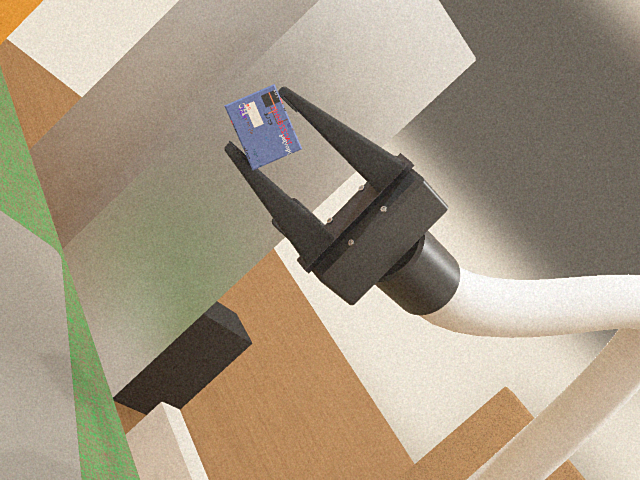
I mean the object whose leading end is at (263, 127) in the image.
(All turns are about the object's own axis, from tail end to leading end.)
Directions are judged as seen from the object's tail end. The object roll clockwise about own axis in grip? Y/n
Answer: No
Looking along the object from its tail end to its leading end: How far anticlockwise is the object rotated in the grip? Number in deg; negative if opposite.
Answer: 23
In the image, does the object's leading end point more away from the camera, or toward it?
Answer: Toward
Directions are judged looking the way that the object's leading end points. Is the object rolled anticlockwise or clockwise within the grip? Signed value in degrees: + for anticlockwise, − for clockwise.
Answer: 23
